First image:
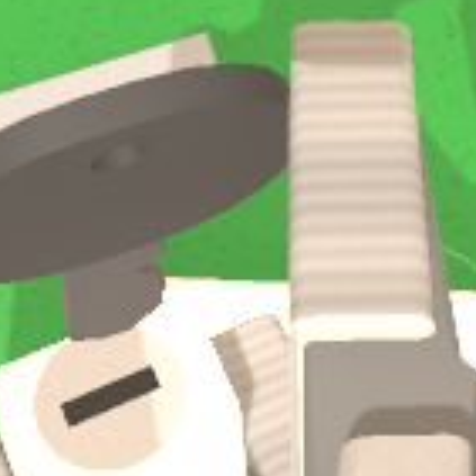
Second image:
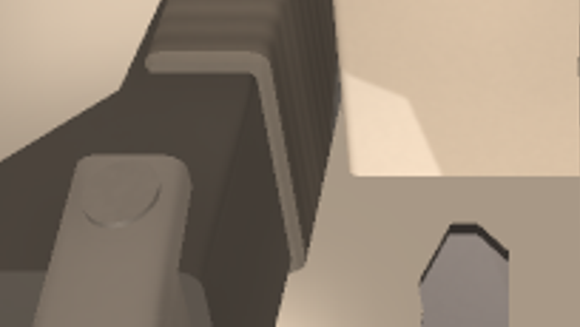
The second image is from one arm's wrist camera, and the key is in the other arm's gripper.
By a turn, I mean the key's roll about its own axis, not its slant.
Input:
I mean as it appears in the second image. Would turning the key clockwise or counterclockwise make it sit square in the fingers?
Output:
counterclockwise
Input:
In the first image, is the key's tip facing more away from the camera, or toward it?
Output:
away
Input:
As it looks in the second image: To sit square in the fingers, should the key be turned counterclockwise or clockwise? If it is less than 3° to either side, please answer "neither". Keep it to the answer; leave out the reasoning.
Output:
counterclockwise
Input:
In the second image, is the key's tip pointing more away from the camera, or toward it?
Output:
toward
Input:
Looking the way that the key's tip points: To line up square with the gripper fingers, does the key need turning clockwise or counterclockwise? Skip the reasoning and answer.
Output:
clockwise
